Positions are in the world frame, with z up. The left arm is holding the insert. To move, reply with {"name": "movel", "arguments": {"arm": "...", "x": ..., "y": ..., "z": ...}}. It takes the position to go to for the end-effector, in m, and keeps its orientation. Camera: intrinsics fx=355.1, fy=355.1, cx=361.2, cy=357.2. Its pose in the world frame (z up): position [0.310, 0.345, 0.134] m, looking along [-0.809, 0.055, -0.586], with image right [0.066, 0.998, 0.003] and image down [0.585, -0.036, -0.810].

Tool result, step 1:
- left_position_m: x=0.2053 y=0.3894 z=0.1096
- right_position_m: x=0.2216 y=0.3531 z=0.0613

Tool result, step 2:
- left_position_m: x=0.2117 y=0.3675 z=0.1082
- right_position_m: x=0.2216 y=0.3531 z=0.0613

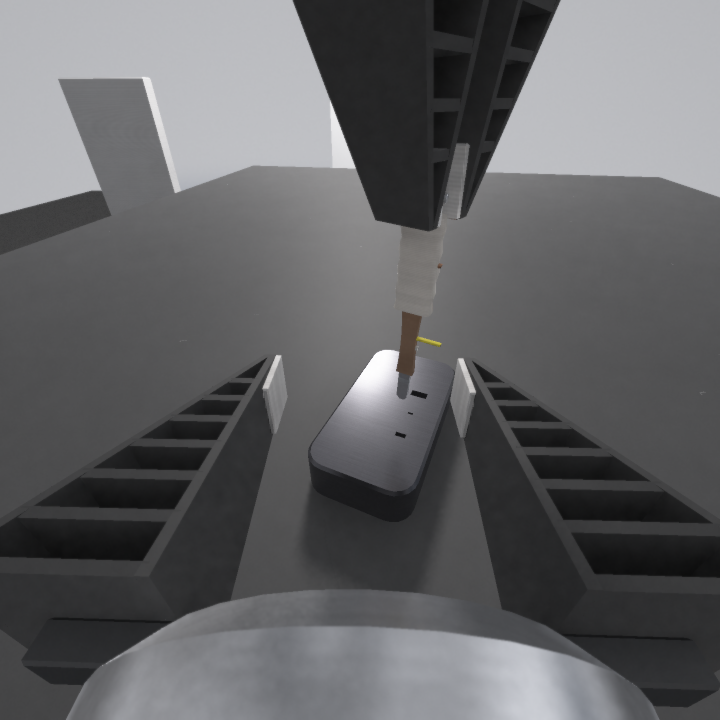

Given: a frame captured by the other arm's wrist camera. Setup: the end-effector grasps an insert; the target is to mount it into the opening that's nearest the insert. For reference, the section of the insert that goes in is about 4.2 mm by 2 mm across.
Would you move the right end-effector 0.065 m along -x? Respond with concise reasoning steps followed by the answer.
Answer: Now at x=0.2216 y=0.3531 z=0.0613
Move by x=-0.0650 y=0.0000 z=0.0000
x: 0.2216 - 0.0650 = 0.1566
y: 0.3531 + 0.0000 = 0.3531
z: 0.0613 + 0.0000 = 0.0613
Final answer: {"name": "movel", "arguments": {"arm": "right", "x": 0.1566, "y": 0.3531, "z": 0.0613}}

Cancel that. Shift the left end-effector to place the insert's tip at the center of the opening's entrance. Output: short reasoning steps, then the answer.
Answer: Now at x=0.2117 y=0.3675 z=0.1082
Move by x=0.0037 y=0.0001 z=-0.0176
x: 0.2117 + 0.0037 = 0.2154
y: 0.3675 + 0.0001 = 0.3676
z: 0.1082 - 0.0176 = 0.0906
Final answer: {"name": "movel", "arguments": {"arm": "left", "x": 0.2154, "y": 0.3676, "z": 0.0906}}

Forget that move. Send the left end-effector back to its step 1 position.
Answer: {"name": "movel", "arguments": {"arm": "left", "x": 0.2053, "y": 0.3894, "z": 0.1096}}
